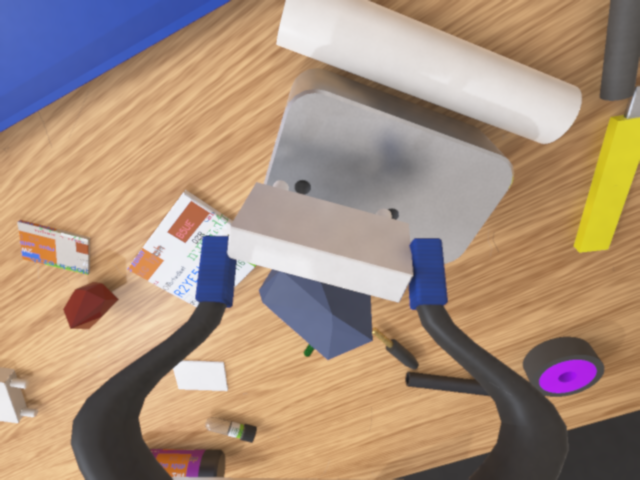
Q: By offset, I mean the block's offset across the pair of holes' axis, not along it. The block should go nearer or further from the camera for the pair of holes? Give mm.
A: Further, 8.1 mm.

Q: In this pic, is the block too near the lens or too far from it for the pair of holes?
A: Too near

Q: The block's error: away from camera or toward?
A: Toward the camera.

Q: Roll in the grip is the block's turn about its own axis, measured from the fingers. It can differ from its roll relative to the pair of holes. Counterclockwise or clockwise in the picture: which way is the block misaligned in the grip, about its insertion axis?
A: clockwise

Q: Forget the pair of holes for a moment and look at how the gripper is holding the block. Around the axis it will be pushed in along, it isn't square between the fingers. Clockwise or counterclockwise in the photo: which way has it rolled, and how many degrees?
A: clockwise, 12 degrees

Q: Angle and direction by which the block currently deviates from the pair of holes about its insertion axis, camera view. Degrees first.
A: 6° counterclockwise

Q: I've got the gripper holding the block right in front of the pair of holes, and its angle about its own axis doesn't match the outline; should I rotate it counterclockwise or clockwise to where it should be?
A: Rotate it 6° clockwise.

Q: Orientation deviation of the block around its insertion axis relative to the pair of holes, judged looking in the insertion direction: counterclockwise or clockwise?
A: counterclockwise

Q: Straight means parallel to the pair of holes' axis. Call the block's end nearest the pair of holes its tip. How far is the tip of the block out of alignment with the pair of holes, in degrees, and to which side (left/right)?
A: 7 degrees, right

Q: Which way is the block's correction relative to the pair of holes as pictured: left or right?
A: Right

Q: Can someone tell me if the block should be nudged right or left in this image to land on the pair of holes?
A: It should be nudged right.
